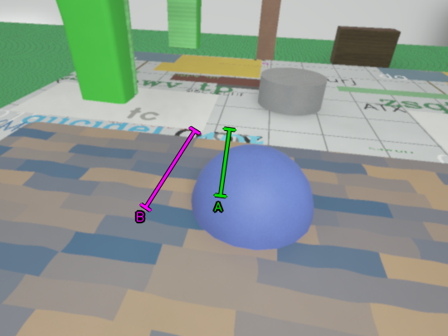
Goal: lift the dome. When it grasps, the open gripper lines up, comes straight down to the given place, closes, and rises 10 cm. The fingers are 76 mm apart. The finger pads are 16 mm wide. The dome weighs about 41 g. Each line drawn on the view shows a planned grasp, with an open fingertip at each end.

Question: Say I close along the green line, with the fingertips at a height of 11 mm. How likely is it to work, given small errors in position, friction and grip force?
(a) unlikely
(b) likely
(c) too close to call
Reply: a
